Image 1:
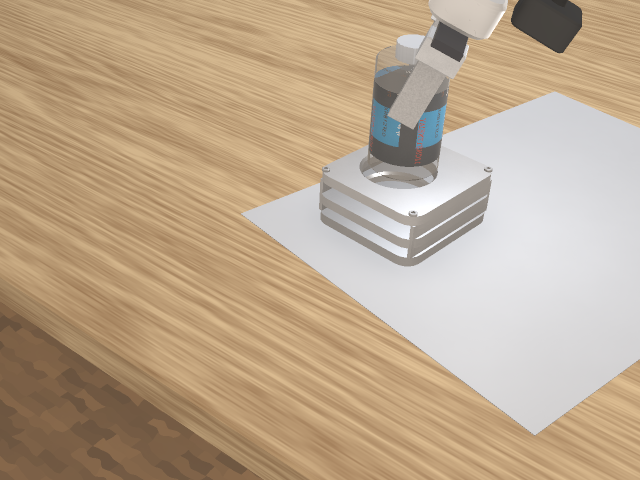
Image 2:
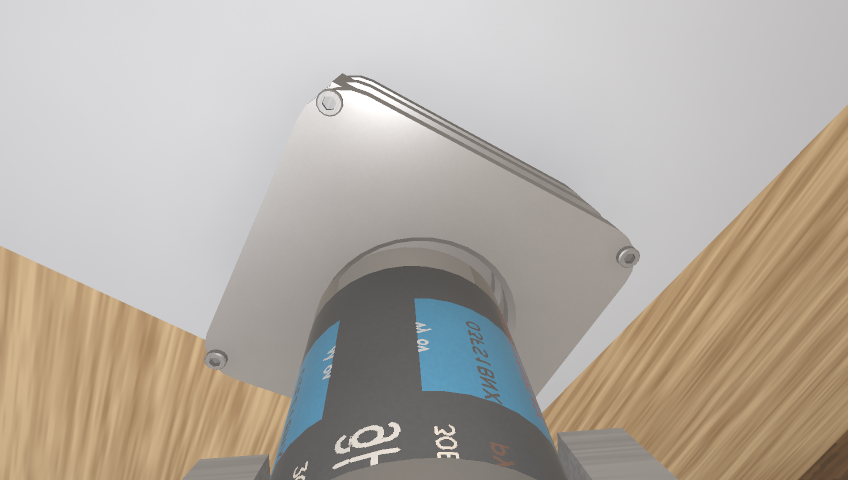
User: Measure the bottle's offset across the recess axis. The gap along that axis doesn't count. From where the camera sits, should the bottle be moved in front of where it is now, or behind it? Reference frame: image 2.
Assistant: behind
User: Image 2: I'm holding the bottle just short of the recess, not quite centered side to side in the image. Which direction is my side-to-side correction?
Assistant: Rightward.
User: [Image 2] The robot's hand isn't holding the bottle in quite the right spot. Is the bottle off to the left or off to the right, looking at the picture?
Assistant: It's off to the left.
